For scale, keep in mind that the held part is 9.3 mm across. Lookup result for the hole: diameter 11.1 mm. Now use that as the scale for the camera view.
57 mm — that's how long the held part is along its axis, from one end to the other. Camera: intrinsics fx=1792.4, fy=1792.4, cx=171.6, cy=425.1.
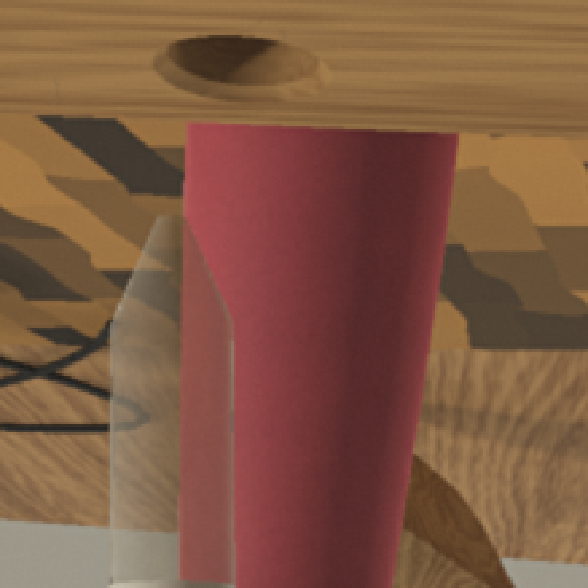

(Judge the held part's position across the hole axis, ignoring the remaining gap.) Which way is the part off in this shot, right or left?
It's off to the left.
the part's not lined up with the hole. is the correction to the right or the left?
to the right
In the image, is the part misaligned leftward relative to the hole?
Yes
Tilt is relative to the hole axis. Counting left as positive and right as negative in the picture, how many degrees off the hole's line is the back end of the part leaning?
-5.4°
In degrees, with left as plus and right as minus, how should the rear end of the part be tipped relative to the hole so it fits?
+5.4°
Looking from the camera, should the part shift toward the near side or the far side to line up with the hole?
Near side
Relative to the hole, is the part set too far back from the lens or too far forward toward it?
Too far back from the lens, 10 mm.
